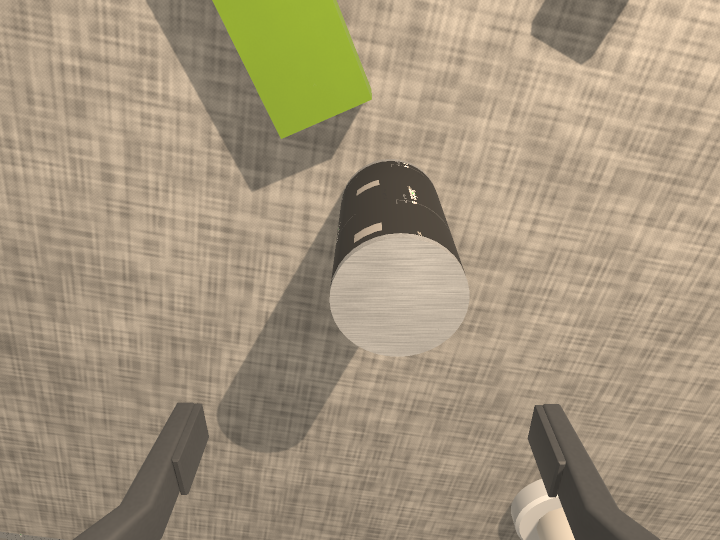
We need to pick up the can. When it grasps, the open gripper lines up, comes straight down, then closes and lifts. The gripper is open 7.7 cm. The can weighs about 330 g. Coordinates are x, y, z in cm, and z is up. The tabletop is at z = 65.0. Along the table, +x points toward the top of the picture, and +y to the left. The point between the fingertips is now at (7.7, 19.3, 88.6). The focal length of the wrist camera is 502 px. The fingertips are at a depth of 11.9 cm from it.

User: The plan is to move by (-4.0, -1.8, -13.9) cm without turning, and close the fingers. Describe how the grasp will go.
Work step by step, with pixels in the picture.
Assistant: Open fingertips: (327, 277) and (476, 277)
Their height above the table: 9.7 cm
Way in: clear.
The fingers overlap it by 2.5 cm from their tips.
Width at the pads: 6.5 cm
Once gripped, the pads press on it head-on.
Weight: about 330 g
Center of mass: (393, 244), 0.1 cm horizontally from the middle of where it's gripped
The pads can hold that.
Answer: It's held firmly, and lifts cleanly.
